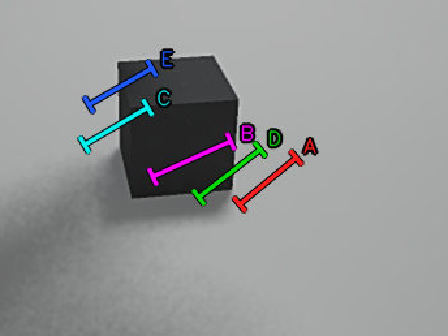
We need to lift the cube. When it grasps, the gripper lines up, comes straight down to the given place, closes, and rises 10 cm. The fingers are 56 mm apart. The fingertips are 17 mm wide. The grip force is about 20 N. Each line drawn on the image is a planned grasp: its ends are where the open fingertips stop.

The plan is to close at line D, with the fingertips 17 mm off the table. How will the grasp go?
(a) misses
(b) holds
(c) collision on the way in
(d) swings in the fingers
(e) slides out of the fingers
e
